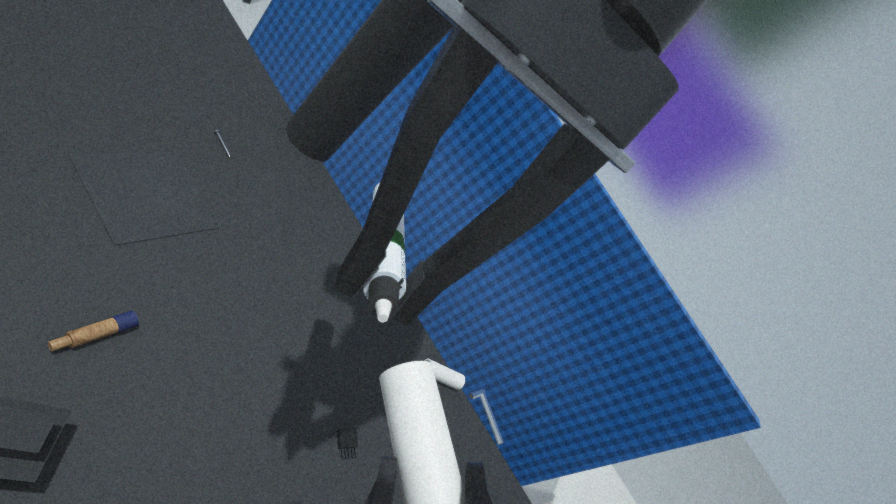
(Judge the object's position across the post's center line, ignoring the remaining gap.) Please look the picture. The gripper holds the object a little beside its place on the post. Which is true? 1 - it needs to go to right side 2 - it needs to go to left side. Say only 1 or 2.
2
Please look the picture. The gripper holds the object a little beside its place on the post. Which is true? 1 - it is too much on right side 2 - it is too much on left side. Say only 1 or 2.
1
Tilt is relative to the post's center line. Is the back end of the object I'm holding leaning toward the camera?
No.
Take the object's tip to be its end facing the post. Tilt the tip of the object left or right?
Right
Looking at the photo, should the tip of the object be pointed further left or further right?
It should be pointed further right.
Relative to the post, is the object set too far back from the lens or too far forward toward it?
Too far forward toward the lens, 2 mm.
